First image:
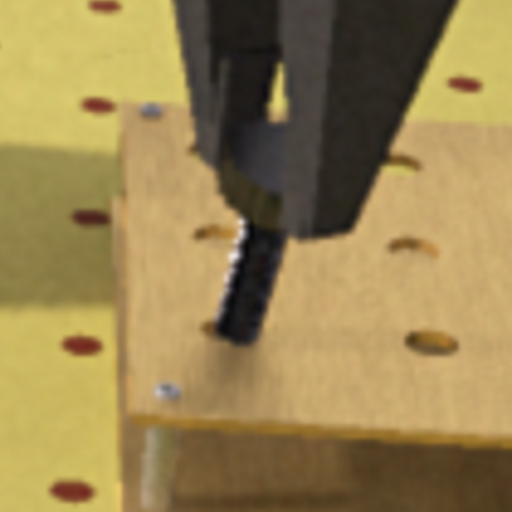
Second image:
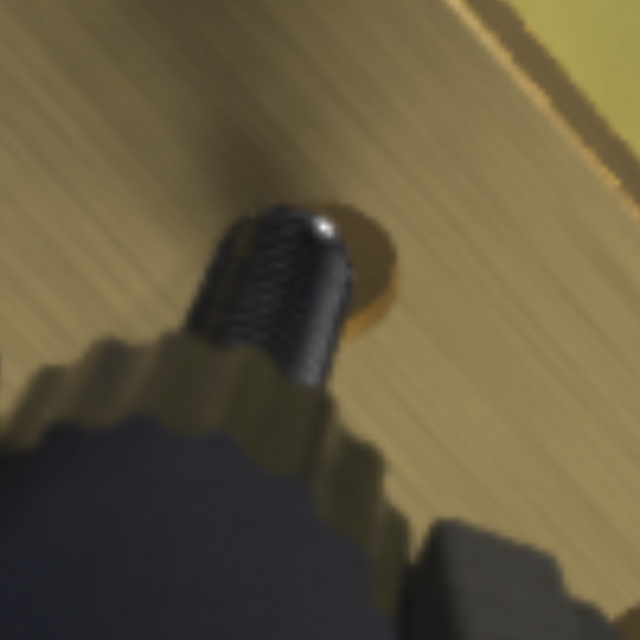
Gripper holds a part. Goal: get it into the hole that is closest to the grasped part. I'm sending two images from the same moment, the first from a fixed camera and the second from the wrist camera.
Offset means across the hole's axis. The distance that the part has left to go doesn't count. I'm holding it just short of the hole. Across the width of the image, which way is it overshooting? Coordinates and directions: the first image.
To the right.
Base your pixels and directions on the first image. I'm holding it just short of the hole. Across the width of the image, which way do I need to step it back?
To the left.
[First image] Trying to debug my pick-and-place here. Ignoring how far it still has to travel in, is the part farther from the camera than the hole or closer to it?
Closer
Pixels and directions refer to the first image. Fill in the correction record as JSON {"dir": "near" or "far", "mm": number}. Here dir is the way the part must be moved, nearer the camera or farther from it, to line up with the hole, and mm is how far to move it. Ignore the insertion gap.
{"dir": "far", "mm": 2}
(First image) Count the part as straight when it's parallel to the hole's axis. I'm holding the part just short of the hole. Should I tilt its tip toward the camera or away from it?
Toward the camera.
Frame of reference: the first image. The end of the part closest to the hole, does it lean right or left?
It leans left.
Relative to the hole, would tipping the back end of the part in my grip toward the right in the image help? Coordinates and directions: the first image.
No
